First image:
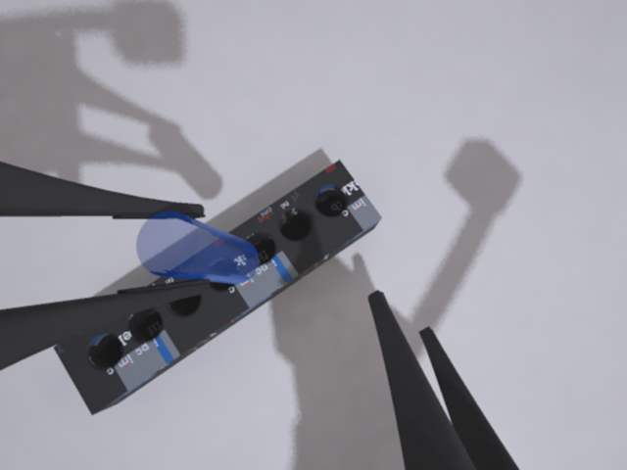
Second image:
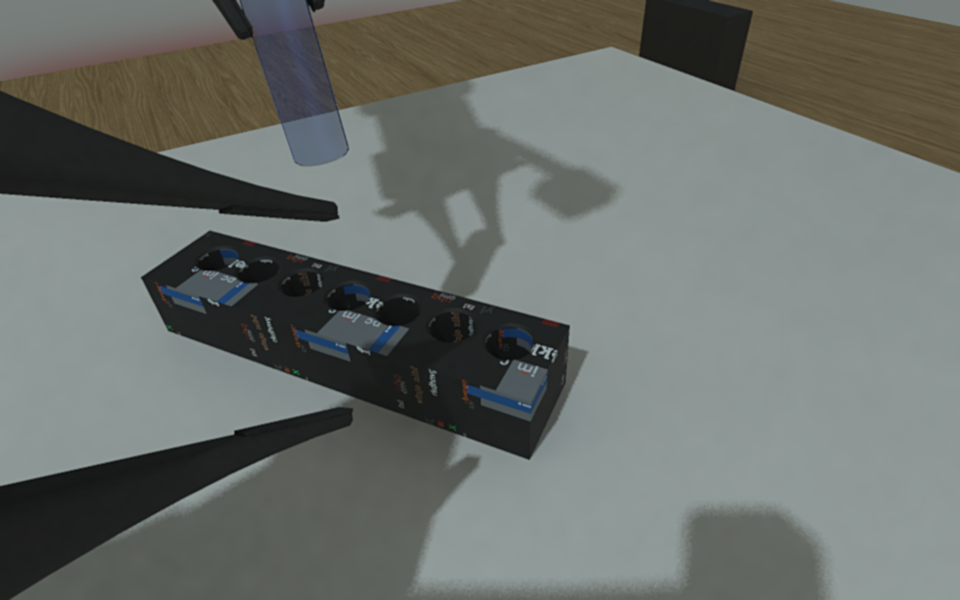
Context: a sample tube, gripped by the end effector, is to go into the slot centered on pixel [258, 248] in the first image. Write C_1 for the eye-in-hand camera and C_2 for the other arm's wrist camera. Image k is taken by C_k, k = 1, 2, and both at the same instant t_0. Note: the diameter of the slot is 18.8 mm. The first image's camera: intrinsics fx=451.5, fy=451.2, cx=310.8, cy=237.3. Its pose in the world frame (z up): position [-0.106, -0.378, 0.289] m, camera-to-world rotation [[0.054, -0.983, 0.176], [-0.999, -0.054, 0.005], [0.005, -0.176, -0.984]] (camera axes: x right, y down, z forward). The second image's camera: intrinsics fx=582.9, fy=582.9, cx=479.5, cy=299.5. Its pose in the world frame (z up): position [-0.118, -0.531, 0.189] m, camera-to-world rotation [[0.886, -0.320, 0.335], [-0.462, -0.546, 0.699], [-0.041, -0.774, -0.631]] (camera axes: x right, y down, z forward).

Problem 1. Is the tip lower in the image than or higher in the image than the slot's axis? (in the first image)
lower
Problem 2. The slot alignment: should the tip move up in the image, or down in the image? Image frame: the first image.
up
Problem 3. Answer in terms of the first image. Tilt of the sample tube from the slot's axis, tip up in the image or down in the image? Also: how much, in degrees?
2° up
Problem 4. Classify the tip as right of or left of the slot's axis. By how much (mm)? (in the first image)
0 mm
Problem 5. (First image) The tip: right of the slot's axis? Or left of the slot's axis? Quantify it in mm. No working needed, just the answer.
0 mm
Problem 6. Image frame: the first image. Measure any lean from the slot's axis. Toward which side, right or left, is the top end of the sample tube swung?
left
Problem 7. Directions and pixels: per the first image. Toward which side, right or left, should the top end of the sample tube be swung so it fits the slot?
right
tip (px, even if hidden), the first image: (237, 261)
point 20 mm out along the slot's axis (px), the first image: (254, 242)
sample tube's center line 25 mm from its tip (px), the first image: (215, 255)
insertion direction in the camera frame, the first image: [-0.01, 0.18, 0.98]
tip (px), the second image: (322, 157)
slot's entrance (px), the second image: (397, 309)
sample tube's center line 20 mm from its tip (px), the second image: (303, 95)
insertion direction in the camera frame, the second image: [0.04, 0.77, 0.63]
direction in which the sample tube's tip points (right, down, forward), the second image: [0.16, 0.84, 0.53]
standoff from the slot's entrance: 73 mm
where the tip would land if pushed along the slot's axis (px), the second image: (360, 323)
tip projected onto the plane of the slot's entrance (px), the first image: (257, 277)
